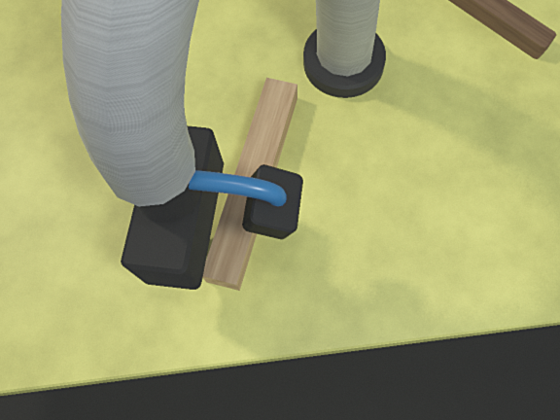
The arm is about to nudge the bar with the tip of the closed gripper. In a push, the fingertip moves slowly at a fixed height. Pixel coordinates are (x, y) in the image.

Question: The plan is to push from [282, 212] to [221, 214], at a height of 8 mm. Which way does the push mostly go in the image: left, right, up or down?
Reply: left

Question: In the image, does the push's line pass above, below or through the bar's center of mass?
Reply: Below it

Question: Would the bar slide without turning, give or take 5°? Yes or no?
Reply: No
